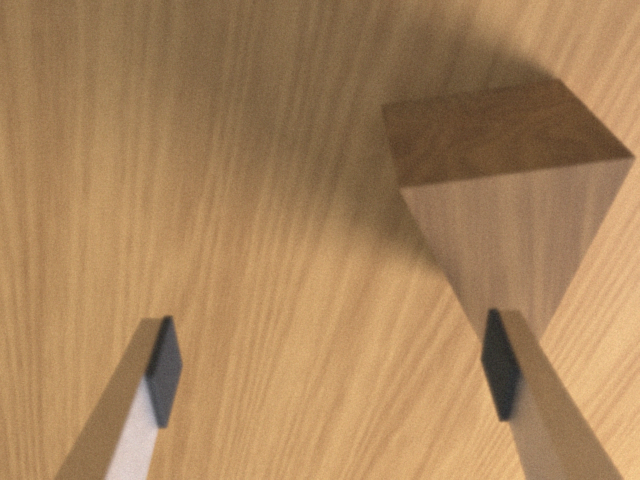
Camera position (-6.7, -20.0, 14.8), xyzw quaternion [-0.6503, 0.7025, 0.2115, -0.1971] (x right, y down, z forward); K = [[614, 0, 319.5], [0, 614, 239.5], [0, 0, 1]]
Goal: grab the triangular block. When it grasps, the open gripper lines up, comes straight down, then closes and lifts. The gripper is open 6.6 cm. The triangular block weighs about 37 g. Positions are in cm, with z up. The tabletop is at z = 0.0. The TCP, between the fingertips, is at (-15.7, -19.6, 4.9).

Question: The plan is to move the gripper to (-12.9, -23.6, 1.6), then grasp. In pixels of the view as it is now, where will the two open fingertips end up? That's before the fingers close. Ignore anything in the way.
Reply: (353, 145) and (638, 138)

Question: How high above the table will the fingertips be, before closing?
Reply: 1.6 cm

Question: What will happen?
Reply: It's held firmly, and lifts cleanly.
